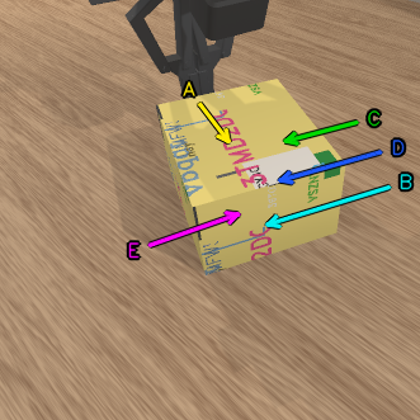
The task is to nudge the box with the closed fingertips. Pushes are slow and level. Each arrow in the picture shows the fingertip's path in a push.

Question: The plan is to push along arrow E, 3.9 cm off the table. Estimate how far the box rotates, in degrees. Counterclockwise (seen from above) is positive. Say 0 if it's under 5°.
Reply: 21
